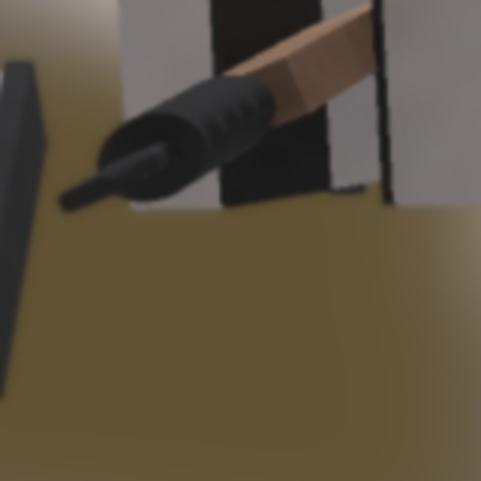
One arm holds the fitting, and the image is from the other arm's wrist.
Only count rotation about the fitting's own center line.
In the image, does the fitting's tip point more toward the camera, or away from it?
Toward
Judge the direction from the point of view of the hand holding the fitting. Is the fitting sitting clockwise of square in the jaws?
Yes
